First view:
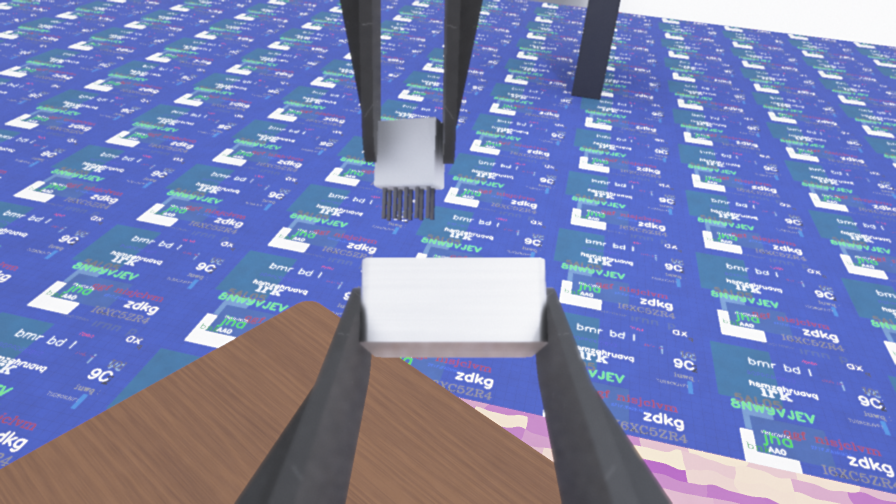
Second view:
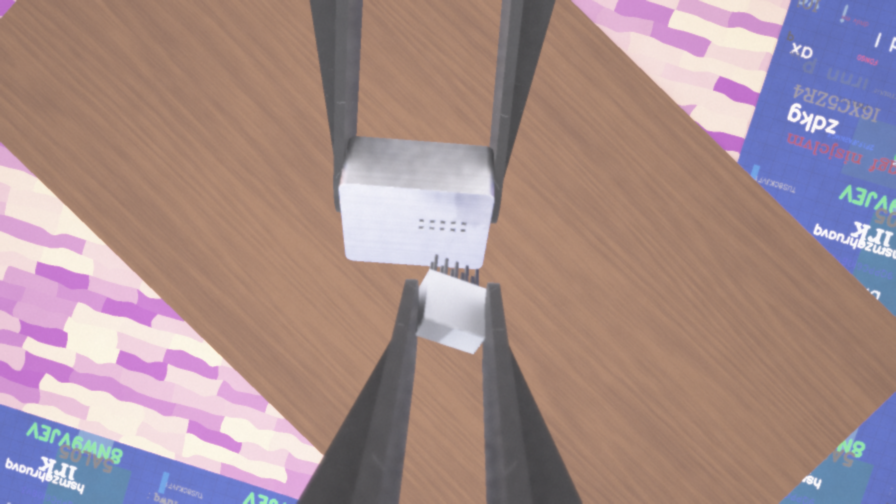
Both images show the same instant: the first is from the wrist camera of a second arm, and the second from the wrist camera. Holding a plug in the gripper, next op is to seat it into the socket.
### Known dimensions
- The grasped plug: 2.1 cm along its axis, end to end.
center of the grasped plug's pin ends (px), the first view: (407, 219)
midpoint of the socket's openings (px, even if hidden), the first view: (422, 272)
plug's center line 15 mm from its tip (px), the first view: (410, 150)
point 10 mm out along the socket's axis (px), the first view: (423, 226)
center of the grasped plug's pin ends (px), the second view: (454, 266)
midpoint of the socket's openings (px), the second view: (442, 226)
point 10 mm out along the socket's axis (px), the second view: (440, 259)
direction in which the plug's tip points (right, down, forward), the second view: [0.05, -0.66, 0.75]
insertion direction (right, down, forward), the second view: [0.03, -0.79, 0.61]
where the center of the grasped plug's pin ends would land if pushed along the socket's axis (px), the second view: (456, 227)
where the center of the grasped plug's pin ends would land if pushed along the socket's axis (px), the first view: (406, 272)
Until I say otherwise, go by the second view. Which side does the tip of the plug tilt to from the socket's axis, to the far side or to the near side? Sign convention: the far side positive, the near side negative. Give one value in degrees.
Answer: 10.4
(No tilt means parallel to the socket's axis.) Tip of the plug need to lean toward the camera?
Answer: Yes
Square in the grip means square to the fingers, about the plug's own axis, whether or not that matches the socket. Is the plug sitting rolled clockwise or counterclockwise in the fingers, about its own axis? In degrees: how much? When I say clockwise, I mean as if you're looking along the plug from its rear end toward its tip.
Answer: 21.8° clockwise
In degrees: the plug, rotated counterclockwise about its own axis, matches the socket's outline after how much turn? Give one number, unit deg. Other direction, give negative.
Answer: 19.1
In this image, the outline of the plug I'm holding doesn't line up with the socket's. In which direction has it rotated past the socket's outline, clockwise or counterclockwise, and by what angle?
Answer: Clockwise, 19.1°.
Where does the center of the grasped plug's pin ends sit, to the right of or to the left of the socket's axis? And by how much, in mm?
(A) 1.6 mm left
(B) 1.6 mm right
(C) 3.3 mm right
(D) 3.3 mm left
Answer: C
